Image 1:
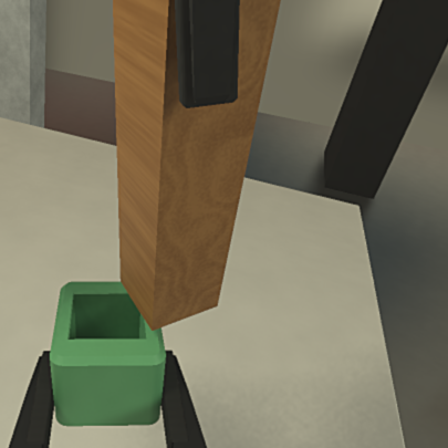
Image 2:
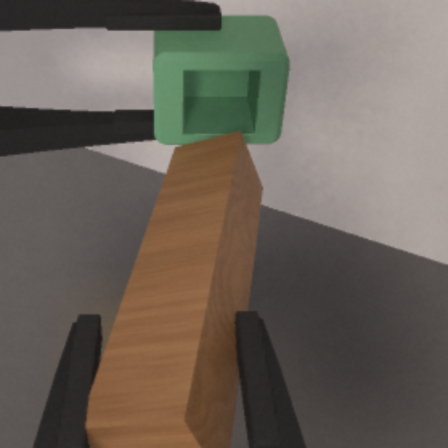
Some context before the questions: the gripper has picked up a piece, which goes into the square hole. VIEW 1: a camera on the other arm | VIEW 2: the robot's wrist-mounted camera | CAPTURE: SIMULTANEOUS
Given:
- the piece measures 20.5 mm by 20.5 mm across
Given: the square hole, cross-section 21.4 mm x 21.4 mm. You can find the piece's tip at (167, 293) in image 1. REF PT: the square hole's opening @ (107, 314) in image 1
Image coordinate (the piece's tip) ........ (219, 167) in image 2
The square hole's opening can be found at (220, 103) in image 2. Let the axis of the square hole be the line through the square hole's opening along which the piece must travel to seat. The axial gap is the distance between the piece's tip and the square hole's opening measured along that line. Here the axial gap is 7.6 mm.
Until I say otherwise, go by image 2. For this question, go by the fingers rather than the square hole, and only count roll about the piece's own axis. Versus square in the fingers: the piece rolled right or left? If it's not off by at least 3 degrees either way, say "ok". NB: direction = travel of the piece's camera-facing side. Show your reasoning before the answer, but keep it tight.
Across its leading end, its midline runs from (187, 174) to (252, 160)
Square in the fingers, that would run from (185, 163) to (254, 171)
So it's rolled about 22° left
Answer: Left
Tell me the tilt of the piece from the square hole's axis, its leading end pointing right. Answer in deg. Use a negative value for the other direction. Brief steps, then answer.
Leading end at (219, 167)
50 mm back along its center line: (191, 290)
If it were straight, that would be at (234, 298)
The difference has a component of 41.9 px left
At about 4.29 px/mm, that's 41.9 / 4.29 = 9.8 mm
Its rear end leans asin(9.8 / 50) = 11° that way, so its leading end points right
Answer: 11
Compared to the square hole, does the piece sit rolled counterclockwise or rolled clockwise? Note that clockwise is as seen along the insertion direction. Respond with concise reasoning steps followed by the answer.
Across its leading end, its midline runs from (187, 174) to (252, 160)
Matched to the square hole, that would run from (185, 163) to (254, 171)
So it's rolled about 23° counterclockwise
Answer: Counterclockwise
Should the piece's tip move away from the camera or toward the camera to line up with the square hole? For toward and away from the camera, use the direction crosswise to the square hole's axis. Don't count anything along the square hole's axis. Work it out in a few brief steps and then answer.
Image 2: leading end at (219, 167), square hole at (220, 103)
Image 1: leading end at (167, 293), square hole at (107, 314)
Let g be the gap along the axis, d the offset away from image 2's camera, and s the offset to the right in image 2
s ≈ -2.7 mm
In image 2 it looks 18.4 mm out along the axis: 0.53 g + 0.85 d + 0.01 s = 18.4
In image 1 it looks 5.9 mm out along the axis: 0.79 g + 0.09 d + 0.61 s = 5.9
Solving: g = 7.6 mm, d = 16.9 mm
Answer: Toward
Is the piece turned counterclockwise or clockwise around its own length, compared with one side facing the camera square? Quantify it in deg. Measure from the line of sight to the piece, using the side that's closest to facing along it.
Counterclockwise, 31 degrees
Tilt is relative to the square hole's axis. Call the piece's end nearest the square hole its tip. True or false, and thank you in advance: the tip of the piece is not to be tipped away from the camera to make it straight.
True
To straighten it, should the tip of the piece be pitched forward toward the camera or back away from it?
The tip should be pitched forward toward the camera.
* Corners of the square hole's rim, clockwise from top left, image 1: (73, 293), (141, 293), (146, 338), (68, 338)
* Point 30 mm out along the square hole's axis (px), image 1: (107, 222)
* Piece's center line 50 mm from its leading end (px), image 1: (180, 129)
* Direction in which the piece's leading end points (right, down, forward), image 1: [0.02, 0.72, 0.69]
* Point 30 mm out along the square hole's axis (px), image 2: (229, 167)
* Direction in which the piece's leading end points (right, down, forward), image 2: [0.16, -0.58, 0.80]
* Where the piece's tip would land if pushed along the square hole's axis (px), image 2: (217, 152)
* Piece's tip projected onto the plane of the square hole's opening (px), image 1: (165, 314)
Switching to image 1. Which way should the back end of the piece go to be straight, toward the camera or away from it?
Away from the camera, by 12°.
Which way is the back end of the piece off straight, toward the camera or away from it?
Toward the camera, by 12°.
